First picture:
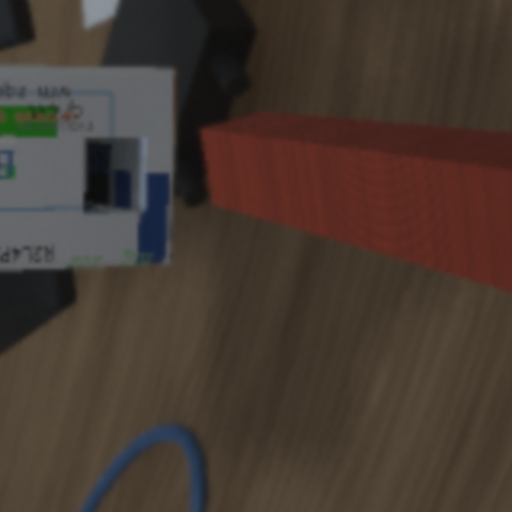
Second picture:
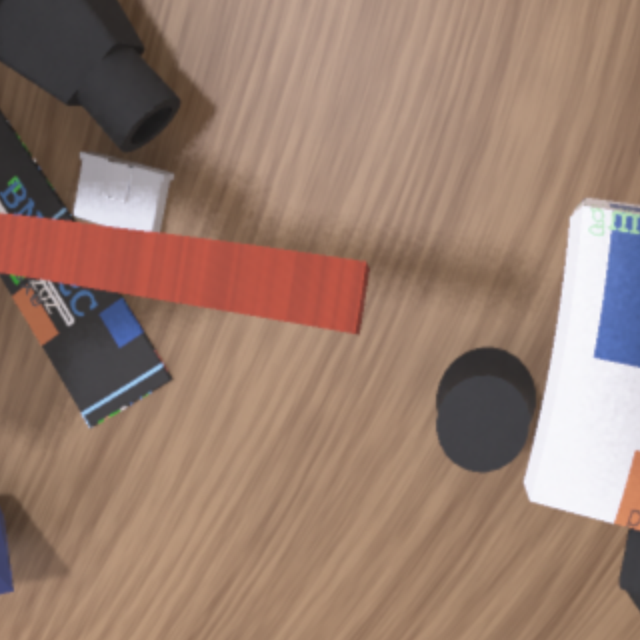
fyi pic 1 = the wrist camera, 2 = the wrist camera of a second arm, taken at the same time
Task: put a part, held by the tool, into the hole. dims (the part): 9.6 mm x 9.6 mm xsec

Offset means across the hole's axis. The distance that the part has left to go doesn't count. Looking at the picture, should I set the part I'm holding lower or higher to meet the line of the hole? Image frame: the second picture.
higher

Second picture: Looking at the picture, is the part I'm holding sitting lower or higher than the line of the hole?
lower

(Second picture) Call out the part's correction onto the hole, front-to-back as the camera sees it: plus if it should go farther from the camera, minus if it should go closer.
-3.1 mm

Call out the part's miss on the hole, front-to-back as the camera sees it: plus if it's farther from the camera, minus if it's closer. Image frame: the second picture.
+3.1 mm

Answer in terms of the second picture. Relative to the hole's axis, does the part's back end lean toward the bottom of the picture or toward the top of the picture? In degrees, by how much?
Down, 1°

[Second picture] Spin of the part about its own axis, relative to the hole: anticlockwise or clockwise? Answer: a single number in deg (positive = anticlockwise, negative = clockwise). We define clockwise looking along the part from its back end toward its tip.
13

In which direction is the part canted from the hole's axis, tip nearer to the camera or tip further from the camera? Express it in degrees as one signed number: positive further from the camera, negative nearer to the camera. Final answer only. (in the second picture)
12

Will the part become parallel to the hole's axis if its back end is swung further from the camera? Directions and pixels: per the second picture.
Yes
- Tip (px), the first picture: (238, 157)
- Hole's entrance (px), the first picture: (115, 175)
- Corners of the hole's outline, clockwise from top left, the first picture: (85, 138), (146, 137), (144, 212), (83, 214)
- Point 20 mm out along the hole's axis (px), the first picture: (187, 183)
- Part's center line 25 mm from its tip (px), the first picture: (325, 173)
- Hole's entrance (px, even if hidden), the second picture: (563, 310)
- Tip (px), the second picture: (363, 299)
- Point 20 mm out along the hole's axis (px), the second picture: (420, 285)
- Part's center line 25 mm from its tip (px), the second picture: (199, 273)
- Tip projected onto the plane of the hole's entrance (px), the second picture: (559, 336)
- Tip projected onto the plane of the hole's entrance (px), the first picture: (130, 150)

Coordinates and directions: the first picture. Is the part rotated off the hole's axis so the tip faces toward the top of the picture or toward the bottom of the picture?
Up

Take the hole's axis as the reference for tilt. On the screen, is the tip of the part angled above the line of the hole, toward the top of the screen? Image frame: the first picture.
Yes
